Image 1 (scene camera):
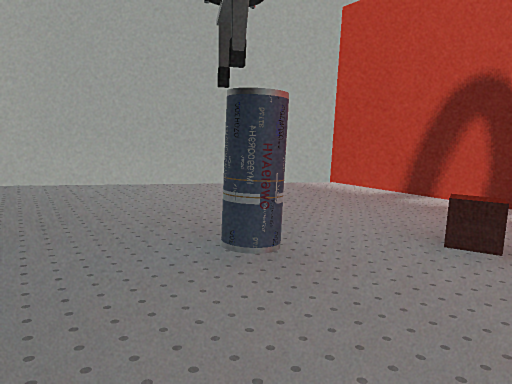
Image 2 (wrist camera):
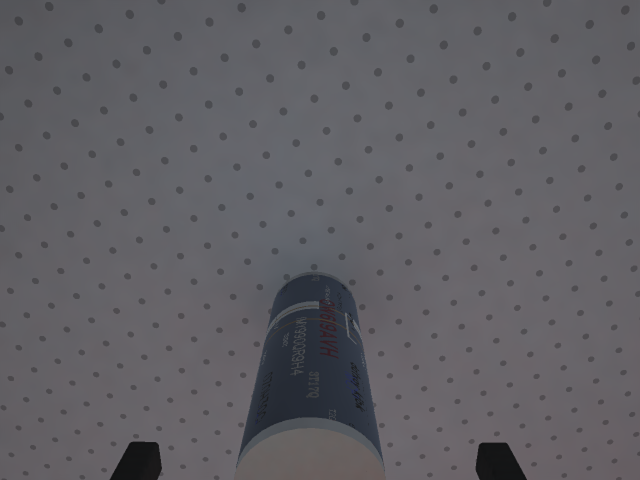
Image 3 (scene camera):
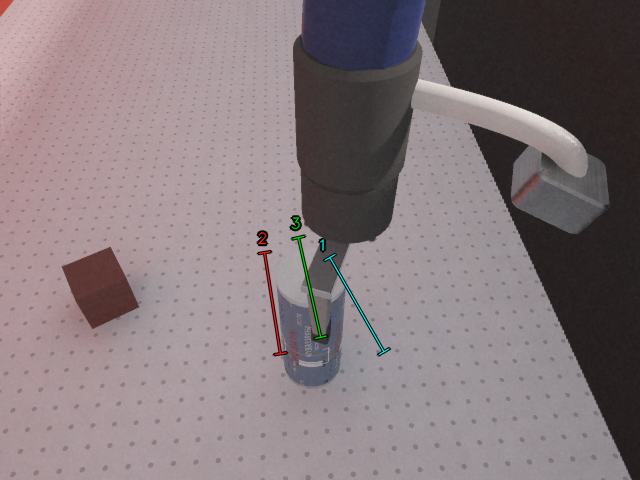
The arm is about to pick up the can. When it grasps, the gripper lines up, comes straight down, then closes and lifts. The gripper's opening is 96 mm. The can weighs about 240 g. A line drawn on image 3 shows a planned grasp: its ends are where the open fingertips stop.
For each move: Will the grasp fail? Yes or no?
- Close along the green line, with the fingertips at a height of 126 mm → No
